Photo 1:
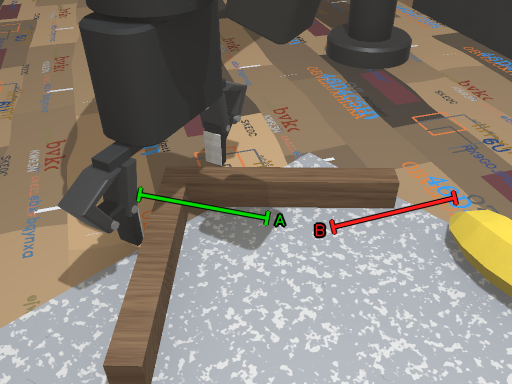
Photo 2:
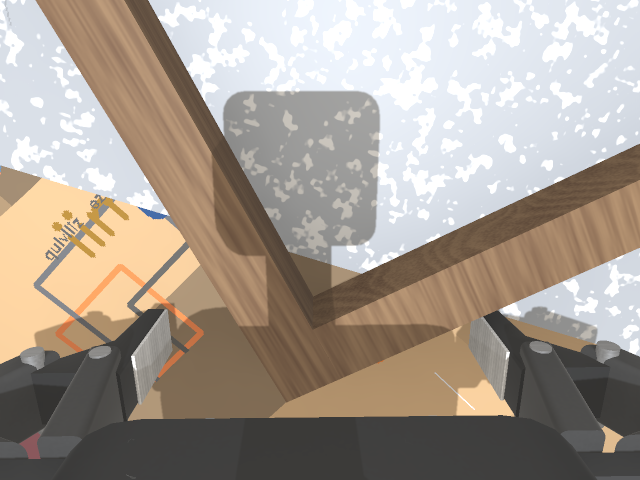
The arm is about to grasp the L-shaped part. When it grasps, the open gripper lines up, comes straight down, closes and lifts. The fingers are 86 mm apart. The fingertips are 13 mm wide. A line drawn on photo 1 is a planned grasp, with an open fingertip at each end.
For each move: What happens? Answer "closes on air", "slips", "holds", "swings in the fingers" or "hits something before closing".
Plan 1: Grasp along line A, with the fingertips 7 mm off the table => holds
